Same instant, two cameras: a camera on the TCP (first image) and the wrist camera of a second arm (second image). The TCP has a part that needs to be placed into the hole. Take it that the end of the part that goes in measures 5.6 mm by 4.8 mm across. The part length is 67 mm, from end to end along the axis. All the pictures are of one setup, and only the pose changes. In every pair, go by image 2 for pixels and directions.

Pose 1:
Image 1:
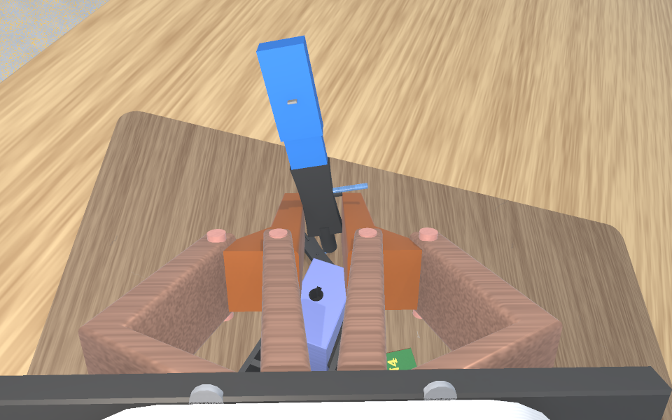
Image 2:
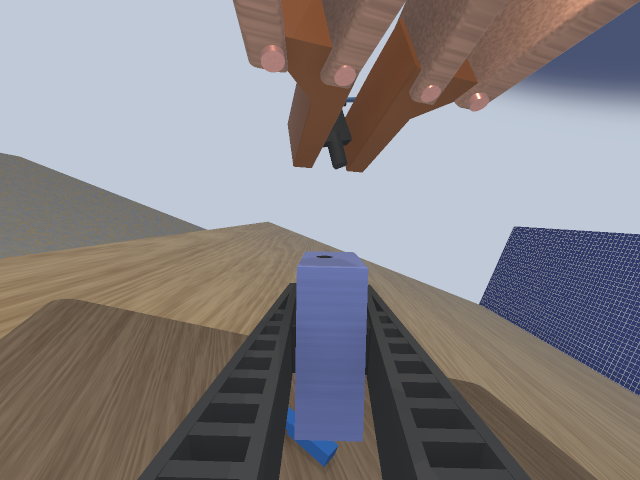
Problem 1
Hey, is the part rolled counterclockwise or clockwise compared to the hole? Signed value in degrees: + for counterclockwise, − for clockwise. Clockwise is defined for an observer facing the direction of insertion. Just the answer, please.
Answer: 22
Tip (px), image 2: (340, 165)

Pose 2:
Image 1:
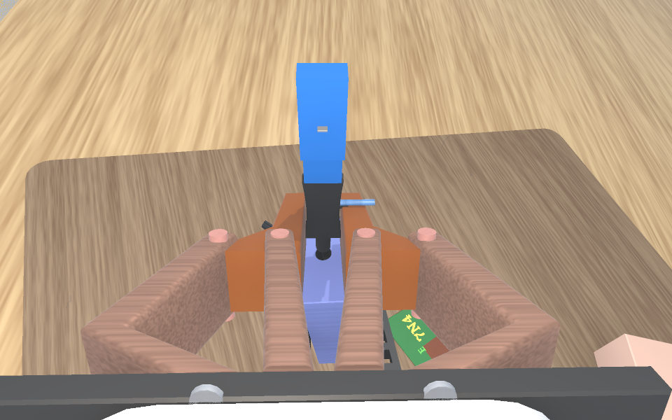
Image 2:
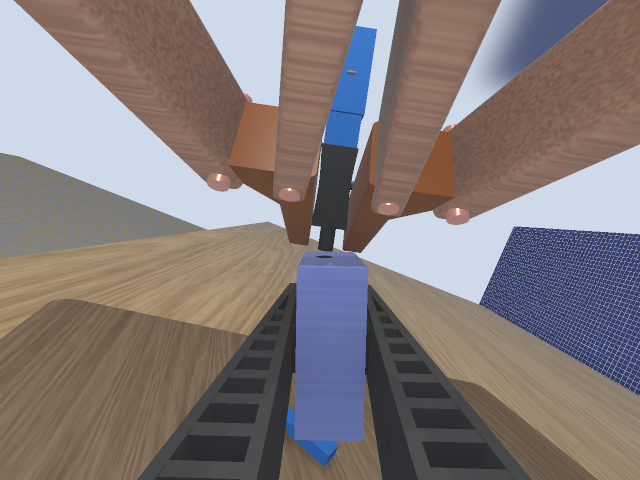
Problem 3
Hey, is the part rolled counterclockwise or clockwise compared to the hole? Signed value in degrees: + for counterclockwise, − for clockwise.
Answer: 1
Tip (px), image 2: (325, 250)

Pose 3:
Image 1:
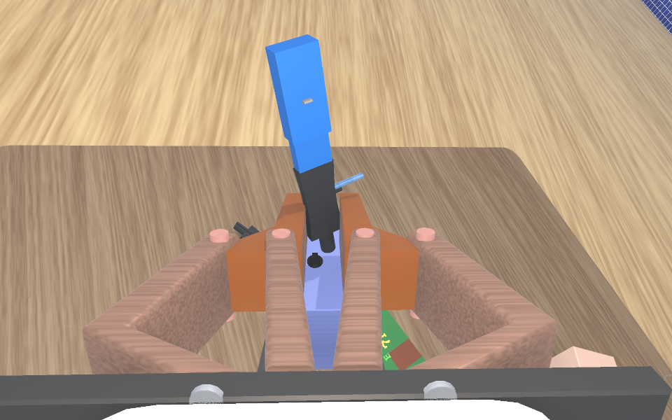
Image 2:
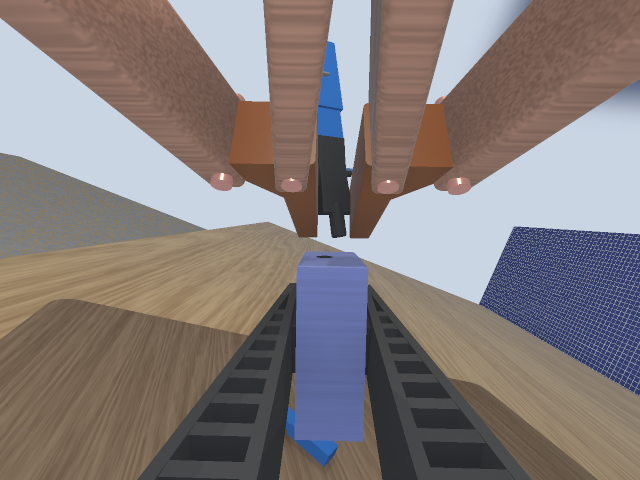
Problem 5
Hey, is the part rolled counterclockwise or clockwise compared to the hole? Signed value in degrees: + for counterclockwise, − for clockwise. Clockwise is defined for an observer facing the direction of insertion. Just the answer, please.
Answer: 28
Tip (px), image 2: (339, 236)

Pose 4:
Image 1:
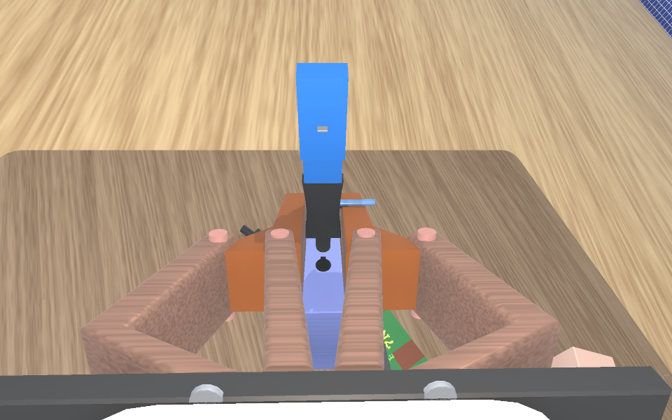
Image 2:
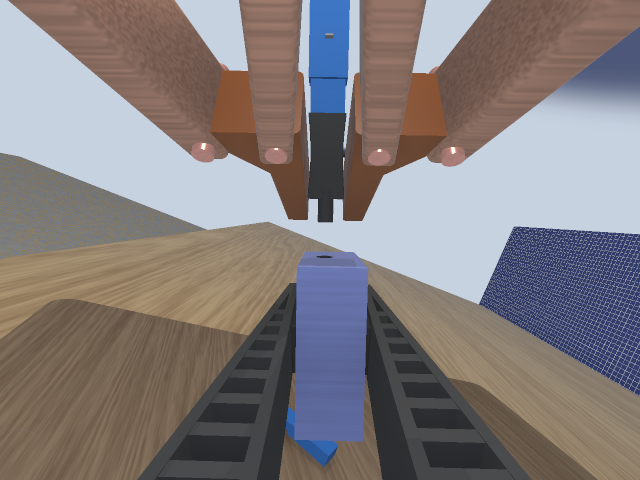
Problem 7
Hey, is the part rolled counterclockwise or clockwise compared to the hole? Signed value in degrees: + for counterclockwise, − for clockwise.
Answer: 0
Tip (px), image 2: (325, 222)

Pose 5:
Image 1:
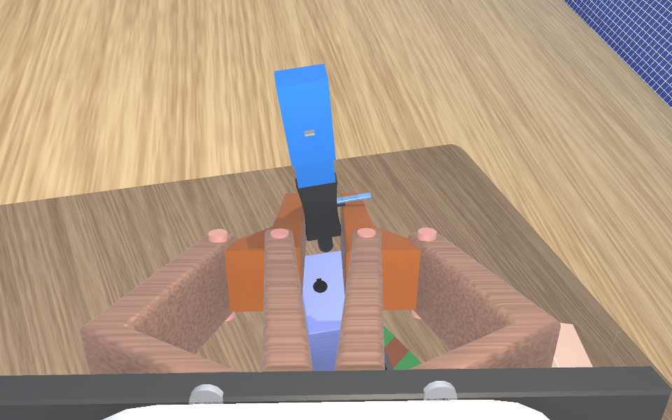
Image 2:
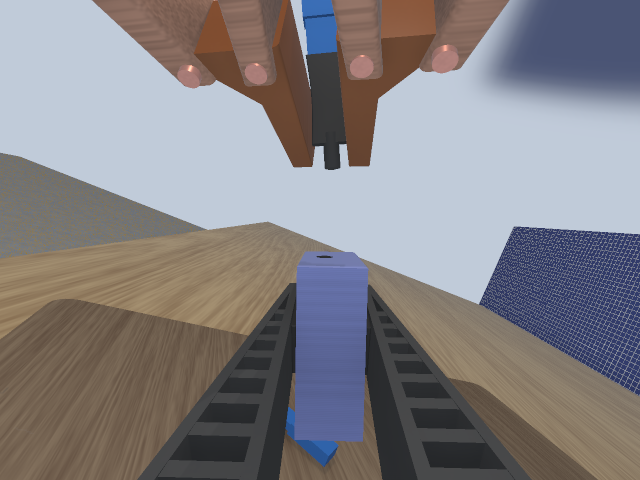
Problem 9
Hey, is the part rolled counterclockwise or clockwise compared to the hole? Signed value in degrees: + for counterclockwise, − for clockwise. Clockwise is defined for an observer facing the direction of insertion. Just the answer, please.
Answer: -2
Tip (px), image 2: (332, 168)
